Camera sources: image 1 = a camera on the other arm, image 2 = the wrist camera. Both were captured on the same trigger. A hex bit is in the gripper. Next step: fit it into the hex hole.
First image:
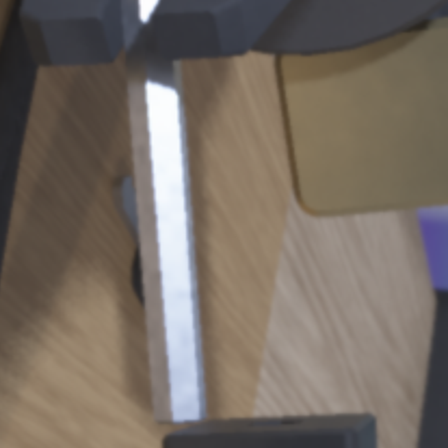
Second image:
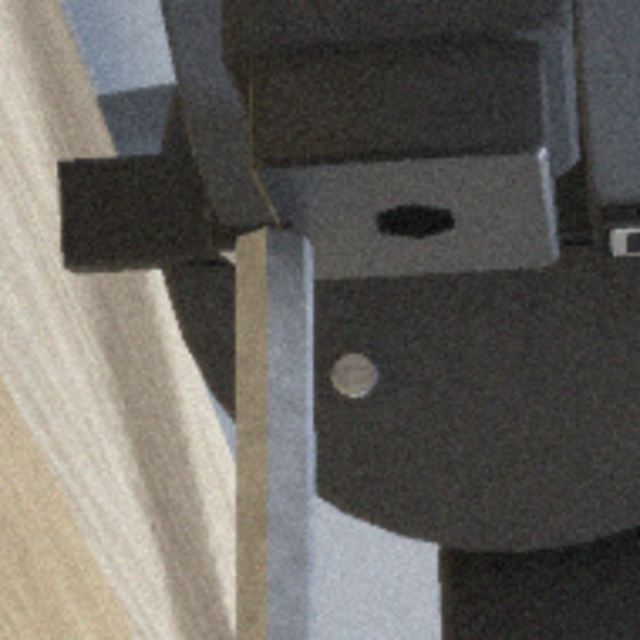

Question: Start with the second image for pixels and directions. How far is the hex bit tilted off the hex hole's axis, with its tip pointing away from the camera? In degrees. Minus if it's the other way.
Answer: 0

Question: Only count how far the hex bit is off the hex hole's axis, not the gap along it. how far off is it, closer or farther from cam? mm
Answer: farther, 1.7 mm

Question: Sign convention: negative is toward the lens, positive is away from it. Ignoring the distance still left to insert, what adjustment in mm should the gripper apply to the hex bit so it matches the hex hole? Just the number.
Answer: -1.7

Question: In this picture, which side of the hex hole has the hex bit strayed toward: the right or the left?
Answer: It has strayed toward the left.

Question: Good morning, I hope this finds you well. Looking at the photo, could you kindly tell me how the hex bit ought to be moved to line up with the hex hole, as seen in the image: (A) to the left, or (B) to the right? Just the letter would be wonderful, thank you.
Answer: B
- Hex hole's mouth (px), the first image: [275, 422]
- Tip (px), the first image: [180, 422]
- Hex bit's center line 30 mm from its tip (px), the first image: [152, 51]
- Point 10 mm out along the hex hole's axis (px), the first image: [268, 303]
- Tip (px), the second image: [274, 240]
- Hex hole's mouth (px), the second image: [414, 221]
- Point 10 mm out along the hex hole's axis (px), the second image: [419, 391]
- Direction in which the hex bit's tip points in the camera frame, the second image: [-0.05, -0.97, 0.25]
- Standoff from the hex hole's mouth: 0.4 mm
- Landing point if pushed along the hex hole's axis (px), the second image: [274, 233]
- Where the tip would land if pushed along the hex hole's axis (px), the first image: [181, 427]
